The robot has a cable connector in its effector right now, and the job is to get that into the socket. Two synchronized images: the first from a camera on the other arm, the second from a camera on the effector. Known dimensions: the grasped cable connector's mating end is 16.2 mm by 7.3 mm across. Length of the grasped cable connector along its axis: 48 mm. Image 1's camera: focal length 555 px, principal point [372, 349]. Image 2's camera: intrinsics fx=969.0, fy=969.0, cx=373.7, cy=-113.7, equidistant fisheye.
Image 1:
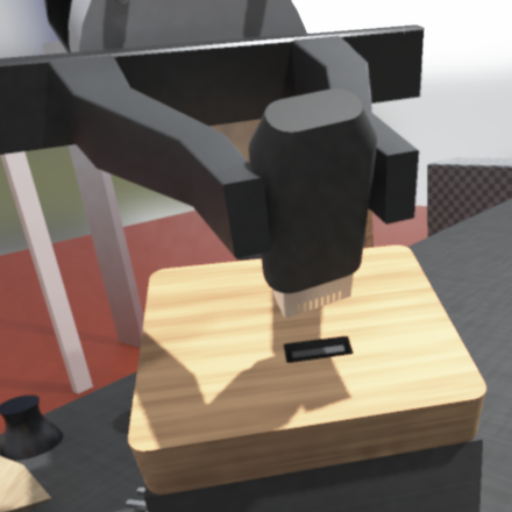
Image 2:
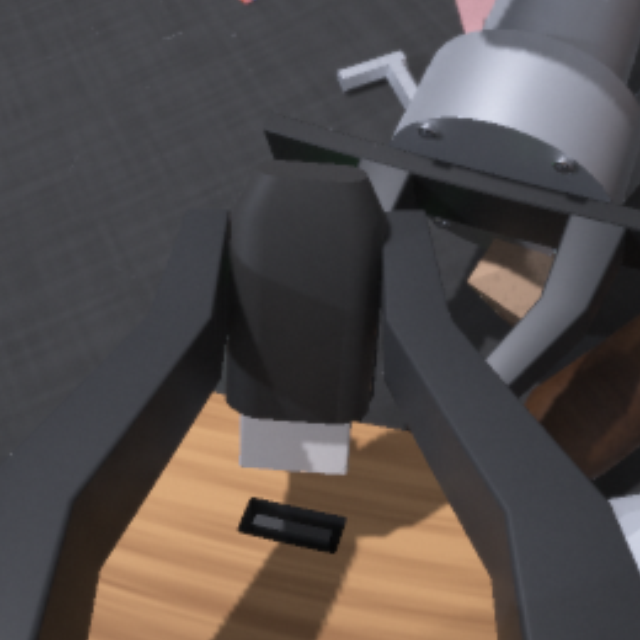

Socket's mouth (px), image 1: [318, 348]
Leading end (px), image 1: [312, 295]
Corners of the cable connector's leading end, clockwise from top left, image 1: [273, 294], [339, 273], [352, 297], [285, 319]
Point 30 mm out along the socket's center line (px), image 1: [311, 242]
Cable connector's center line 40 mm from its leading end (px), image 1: [314, 153]
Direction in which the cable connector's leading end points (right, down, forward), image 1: [-0.10, 0.51, 0.86]
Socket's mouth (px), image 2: [291, 525]
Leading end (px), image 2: [294, 459]
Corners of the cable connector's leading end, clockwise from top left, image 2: [243, 442], [347, 449], [347, 475], [238, 467]
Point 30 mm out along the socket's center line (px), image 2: [281, 419]
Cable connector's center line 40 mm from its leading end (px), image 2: [308, 226]
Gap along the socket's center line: 17 mm
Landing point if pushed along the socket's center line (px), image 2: [299, 517]
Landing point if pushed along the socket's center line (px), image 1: [316, 354]

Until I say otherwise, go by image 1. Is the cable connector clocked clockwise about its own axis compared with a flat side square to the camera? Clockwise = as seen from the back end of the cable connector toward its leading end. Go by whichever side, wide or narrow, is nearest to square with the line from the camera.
No

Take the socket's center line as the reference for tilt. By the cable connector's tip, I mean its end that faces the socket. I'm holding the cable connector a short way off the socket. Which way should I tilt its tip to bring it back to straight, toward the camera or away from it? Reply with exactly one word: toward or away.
toward

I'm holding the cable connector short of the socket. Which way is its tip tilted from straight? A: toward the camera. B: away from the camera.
B

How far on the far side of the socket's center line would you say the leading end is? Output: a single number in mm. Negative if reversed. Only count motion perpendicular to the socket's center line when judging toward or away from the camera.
-2

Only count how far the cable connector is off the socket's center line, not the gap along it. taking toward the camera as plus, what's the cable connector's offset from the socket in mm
+2 mm

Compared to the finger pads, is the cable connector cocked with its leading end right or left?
Right

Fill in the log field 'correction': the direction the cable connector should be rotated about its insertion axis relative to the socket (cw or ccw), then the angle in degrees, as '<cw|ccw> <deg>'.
cw 14

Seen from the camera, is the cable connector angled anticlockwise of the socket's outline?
Yes

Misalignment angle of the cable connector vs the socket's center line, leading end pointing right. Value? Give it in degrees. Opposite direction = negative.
-2

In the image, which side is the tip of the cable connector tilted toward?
Left
